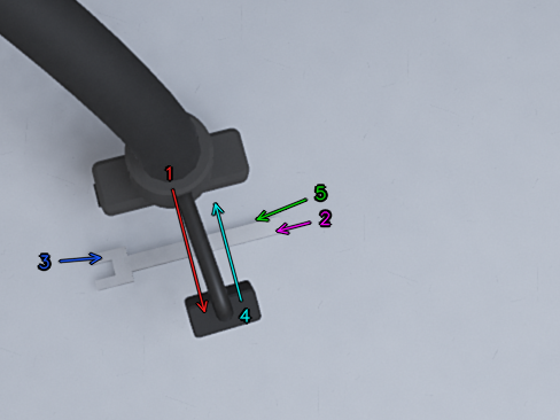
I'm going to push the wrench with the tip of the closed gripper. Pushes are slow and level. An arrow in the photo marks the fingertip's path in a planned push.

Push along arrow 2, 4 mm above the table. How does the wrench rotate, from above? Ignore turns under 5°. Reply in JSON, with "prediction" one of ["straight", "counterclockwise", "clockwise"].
{"prediction": "straight"}

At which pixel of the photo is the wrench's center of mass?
[179, 251]

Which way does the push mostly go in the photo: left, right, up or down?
left
